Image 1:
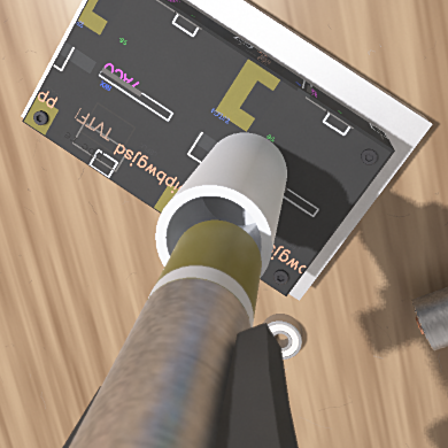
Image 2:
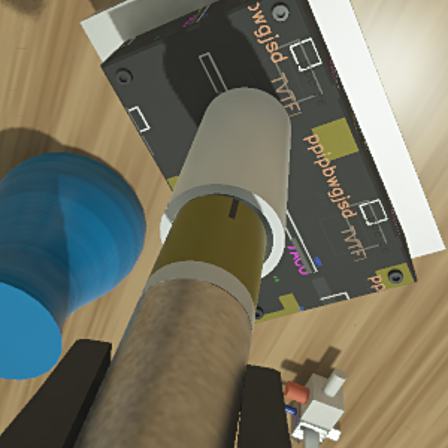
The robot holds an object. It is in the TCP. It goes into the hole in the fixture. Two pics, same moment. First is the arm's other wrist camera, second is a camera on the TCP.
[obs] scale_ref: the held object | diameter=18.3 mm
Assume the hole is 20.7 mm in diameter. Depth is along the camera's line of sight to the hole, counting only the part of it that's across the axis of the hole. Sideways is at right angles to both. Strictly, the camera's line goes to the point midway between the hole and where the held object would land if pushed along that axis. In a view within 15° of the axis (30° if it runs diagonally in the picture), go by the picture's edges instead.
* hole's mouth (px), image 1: (213, 242)
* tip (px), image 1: (217, 261)
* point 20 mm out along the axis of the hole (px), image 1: (188, 293)
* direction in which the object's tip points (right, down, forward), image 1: [0.09, -0.18, 0.98]
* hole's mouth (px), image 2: (221, 237)
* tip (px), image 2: (219, 234)
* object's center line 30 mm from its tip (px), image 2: (180, 367)
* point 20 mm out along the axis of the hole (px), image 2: (203, 315)
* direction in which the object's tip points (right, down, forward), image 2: [0.14, -0.36, 0.92]
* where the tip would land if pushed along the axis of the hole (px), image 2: (221, 224)
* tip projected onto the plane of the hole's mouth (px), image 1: (220, 254)
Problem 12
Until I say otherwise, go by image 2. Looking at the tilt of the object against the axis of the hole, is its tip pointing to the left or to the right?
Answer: right
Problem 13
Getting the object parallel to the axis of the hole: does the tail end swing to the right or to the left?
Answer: right
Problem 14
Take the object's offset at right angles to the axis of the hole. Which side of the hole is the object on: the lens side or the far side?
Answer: the lens side
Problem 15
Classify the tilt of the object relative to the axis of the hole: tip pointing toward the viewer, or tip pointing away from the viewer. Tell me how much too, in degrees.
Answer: away, 1°
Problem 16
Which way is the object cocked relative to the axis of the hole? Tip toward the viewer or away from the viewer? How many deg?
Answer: away, 1°
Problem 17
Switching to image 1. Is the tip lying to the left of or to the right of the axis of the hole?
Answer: right
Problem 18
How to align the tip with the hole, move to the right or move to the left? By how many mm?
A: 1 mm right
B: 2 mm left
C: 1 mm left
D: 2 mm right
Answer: B
